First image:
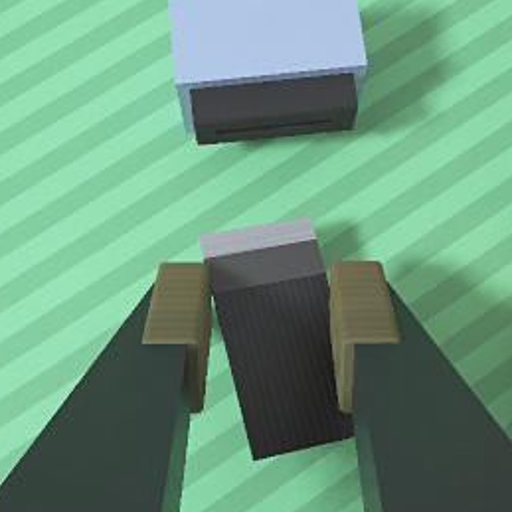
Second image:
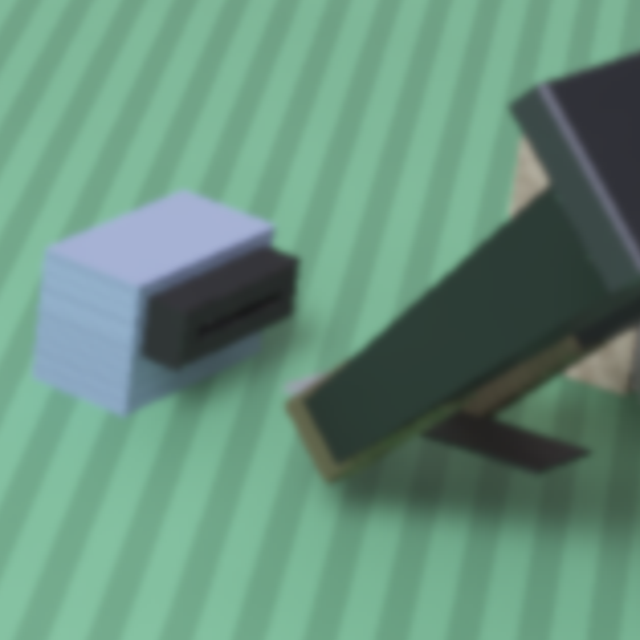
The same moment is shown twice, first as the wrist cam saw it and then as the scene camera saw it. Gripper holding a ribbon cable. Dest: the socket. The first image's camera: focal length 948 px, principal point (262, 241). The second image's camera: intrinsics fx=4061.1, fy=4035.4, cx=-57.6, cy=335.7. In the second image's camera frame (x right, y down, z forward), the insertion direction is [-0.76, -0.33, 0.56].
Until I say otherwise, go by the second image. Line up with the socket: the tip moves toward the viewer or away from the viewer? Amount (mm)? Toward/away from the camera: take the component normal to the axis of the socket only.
Away, 3.7 mm

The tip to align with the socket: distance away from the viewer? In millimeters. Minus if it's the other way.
3.7

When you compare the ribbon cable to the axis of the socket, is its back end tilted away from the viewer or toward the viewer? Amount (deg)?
Away, 7 deg

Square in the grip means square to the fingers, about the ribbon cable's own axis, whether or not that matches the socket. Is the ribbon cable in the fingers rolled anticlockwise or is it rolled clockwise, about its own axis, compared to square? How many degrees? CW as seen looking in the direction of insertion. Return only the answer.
Clockwise, 13 deg

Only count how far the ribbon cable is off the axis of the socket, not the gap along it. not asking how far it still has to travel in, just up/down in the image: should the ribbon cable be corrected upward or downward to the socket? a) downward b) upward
b

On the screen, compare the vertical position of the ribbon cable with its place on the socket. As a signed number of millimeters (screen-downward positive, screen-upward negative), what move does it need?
-4.3 mm

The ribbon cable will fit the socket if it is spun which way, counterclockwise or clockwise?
counterclockwise

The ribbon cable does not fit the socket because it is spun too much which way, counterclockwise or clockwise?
clockwise
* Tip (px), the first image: (254, 226)
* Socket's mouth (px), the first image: (275, 127)
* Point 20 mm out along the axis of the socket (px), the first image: (289, 240)
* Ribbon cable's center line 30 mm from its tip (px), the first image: (301, 405)
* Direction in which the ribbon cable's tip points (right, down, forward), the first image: [-0.25, -0.93, 0.29]
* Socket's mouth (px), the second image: (241, 314)
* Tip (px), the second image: (314, 378)
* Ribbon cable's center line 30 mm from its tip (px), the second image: (519, 447)
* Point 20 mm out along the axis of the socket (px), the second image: (361, 363)
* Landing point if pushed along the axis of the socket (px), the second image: (216, 338)
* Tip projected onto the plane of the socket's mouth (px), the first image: (244, 135)

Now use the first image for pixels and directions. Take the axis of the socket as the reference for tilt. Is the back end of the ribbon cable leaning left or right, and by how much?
Right, 8°

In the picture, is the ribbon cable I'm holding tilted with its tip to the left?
Yes
